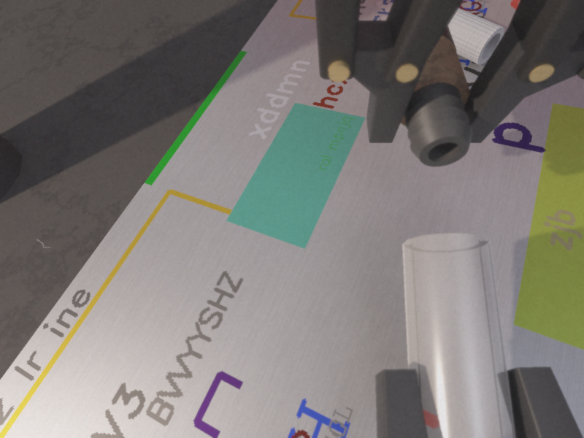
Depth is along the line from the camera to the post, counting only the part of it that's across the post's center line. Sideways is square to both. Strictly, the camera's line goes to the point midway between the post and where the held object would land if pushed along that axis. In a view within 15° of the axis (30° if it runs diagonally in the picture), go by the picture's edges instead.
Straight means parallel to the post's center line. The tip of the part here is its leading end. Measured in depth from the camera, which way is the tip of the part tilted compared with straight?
Toward the camera

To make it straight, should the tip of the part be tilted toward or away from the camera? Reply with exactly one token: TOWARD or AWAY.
AWAY

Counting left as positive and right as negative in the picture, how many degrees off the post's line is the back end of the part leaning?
8°

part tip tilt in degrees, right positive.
8

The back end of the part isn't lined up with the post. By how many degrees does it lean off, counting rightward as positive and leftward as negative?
-8°

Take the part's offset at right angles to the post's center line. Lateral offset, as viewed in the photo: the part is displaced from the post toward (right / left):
Left

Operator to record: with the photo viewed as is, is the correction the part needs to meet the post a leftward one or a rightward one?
Rightward

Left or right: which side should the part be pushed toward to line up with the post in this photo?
right

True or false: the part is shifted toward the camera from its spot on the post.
False
